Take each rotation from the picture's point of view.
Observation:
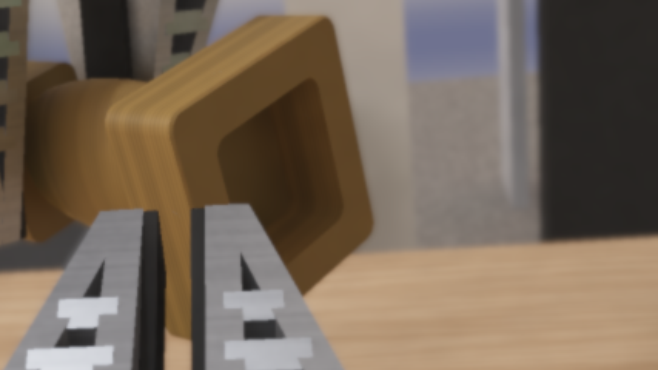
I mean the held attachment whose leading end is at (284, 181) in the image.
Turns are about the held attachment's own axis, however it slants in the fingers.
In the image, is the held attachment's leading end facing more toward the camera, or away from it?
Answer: Toward

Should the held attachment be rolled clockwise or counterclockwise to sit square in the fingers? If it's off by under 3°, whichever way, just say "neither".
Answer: Clockwise
